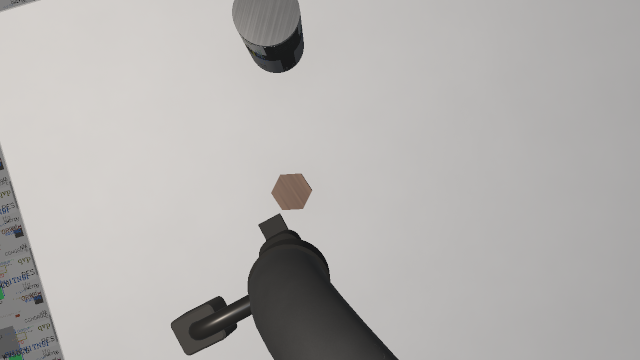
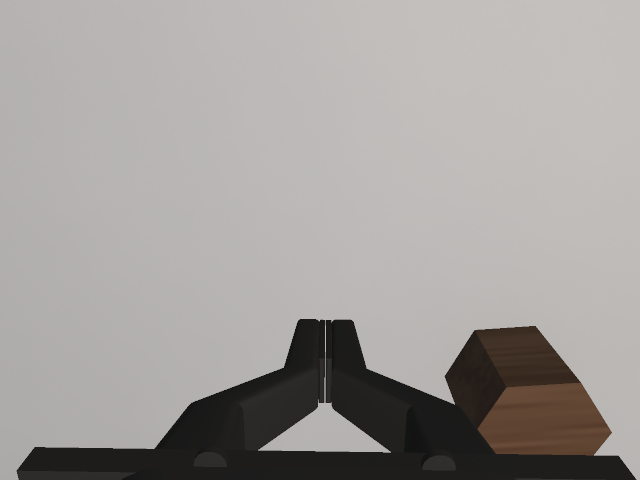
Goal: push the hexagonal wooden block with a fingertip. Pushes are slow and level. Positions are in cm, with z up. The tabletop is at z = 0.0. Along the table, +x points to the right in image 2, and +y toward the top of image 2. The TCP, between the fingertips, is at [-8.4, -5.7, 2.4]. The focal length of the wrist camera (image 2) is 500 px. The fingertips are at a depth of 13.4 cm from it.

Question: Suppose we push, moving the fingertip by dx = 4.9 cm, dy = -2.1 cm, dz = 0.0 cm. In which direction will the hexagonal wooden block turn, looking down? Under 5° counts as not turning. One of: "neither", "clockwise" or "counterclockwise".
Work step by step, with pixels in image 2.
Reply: The push goes from [325, 339] to [501, 408].
In image 2, it goes mostly right.
The center of mass is at [519, 401]. Projected to the push's height, it's at [531, 422].
The push's line passes through the center of mass.
Pushing right, through the center of mass, slides it with almost no turn.
Answer: neither

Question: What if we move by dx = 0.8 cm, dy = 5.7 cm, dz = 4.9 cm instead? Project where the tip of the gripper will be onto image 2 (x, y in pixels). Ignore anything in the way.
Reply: [385, 159]

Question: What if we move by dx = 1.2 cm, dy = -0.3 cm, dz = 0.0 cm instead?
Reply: [371, 348]

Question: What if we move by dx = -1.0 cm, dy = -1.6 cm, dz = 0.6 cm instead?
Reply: [286, 404]

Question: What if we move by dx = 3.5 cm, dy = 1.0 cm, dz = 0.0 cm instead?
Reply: [461, 304]

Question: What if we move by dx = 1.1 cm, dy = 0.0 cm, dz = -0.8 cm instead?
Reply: [364, 325]

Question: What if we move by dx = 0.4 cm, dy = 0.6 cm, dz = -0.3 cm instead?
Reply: [341, 312]

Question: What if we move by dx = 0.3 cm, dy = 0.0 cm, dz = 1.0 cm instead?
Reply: [337, 359]
